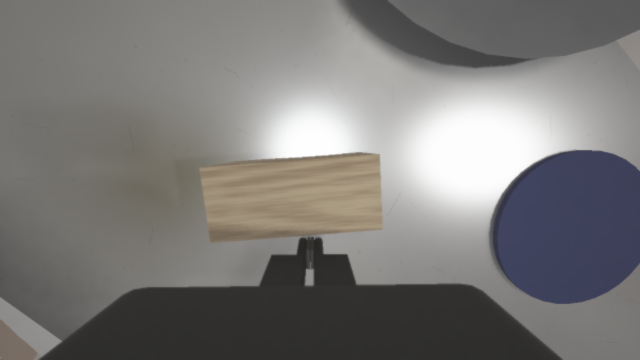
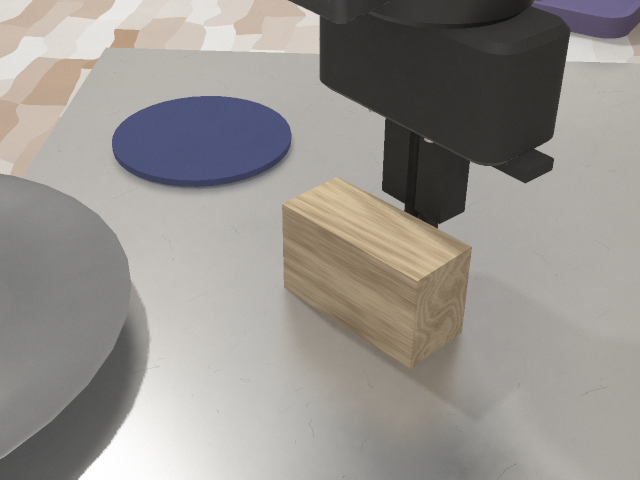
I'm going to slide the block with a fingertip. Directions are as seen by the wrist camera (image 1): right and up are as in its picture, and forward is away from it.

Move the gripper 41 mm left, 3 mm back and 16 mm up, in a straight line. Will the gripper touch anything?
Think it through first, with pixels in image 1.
Path of the gripper's tip: [310, 245] to [240, 219]
Height above the table: 11 mm to 11 mm
After 25 mm, a finger hits the block at [215, 242].
Answer: Yes

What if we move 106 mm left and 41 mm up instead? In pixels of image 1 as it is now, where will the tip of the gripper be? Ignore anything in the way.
[136, 178]

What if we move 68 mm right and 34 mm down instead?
[422, 301]

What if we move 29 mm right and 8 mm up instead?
[357, 231]

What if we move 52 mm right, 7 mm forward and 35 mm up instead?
[392, 186]
